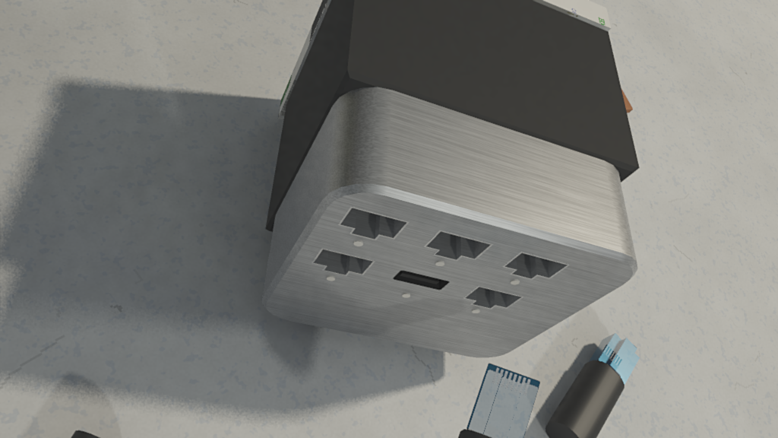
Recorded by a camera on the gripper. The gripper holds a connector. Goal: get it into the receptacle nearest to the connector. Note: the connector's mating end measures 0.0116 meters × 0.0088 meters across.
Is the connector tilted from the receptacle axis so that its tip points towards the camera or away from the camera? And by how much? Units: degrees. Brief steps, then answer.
If it were straight, the connector would be seen about 71° from end-on
It's seen about 77° from end-on
Its tail end leans 77 - 71 = 6° away from the camera, so its tip points towards the camera
Answer: 6° towards
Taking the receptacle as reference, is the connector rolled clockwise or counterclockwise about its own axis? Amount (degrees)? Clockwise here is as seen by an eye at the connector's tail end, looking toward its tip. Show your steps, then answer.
Across its tip, its midline runs from [488, 366] to [539, 384]
Matched to the receptacle, that would run from [491, 363] to [535, 386]
So it's rolled about 30° counterclockwise
Answer: 30° counterclockwise
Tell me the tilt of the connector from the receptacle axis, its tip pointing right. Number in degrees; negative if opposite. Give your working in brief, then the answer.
Tip at [513, 375]
10 mm back along its center line: [499, 418]
If it were straight, that would be at [517, 421]
The difference has a component of 17.2 px left
At about 4.76 px/mm, that's 17.2 / 4.76 = 3.6 mm
Its tail end leans asin(3.6 / 10) = 21° that way, so its tip points right
Answer: 21
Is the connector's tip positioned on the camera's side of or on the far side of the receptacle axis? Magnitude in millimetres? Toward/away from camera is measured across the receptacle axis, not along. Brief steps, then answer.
Tip at [513, 375], receptacle at [493, 297]
Gap along the axis ≈ 20.7 mm
Pushed straight in, it lands at [507, 290]
Its miss has a component of 6.1 px towards the camera
Scale that way ≈ 1.84 px/mm
Offset = 6.1 / 1.84 = 3.3 mm
Answer: 3.3 mm to the camera's side
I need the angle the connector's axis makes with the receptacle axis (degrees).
22
